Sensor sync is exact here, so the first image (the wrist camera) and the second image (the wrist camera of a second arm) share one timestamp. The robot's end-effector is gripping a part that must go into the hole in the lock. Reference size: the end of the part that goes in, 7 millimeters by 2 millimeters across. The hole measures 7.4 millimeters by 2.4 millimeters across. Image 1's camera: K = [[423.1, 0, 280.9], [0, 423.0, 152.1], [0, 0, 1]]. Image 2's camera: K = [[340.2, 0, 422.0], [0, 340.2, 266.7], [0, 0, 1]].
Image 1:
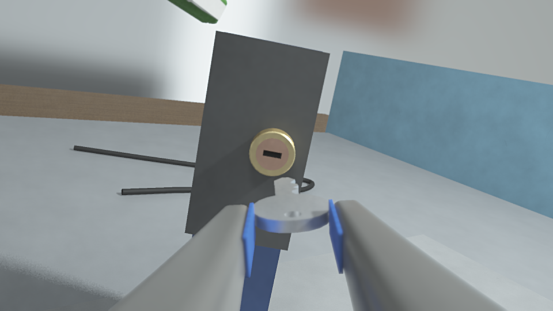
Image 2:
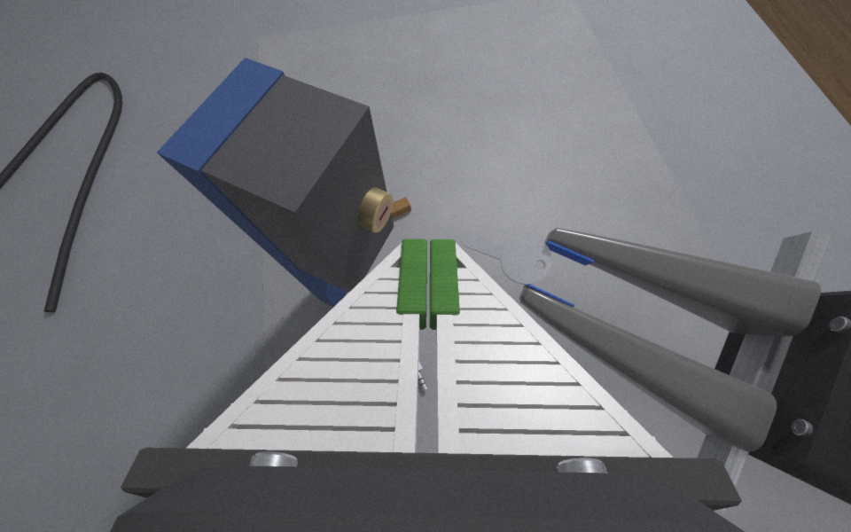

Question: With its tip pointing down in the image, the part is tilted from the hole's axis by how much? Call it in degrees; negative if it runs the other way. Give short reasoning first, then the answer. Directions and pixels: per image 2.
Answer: Tip at (460, 235)
30 mm back along its center line: (529, 261)
If it were straight, that would be at (528, 264)
The difference has a component of 2.7 px up in the image
At about 2.5 px/mm, that's 2.7 / 2.5 = 1.1 mm
Its rear end leans asin(1.1 / 30) = 2° that way, so its tip points down in the image
So: 2

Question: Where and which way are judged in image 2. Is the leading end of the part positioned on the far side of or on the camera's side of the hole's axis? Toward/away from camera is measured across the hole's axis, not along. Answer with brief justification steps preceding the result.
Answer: Image 2: tip at (460, 235), hole at (383, 213)
Image 1: tip at (285, 180), hole at (272, 154)
Let g be the gap along the axis, d the offset away from image 2's camera, and s the offset downward in image 2
s ≈ -4.0 mm
In image 2 it looks 32.8 mm out along the axis: 0.94 g + 0.33 d = 32.8
In image 1 it looks 8.2 mm out along the axis: 0.24 g + 0.94 d + 0.26 s = 8.2
Solving: g = 34.5 mm, d = 1.0 mm
So: Far side

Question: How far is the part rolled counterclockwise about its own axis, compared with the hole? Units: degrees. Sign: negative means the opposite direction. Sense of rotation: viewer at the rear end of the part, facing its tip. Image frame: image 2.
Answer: 14

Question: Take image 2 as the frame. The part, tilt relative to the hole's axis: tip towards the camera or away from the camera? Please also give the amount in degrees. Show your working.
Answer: If it were straight, the part would be seen about 84° from end-on
It's seen about 83° from end-on
Its rear end leans 84 - 83 = 1° towards the camera, so its tip points away from the camera
So: Away, 1°
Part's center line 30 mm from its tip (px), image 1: (292, 214)
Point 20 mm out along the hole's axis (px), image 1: (272, 168)
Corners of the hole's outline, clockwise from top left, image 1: (263, 149), (282, 153), (280, 159), (262, 155)
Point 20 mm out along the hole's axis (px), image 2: (424, 231)
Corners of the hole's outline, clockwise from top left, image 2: (387, 205), (387, 208), (379, 221), (379, 219)
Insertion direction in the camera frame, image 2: [-0.90, -0.40, 0.18]
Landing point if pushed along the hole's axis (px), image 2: (387, 205)
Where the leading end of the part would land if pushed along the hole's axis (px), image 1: (282, 154)
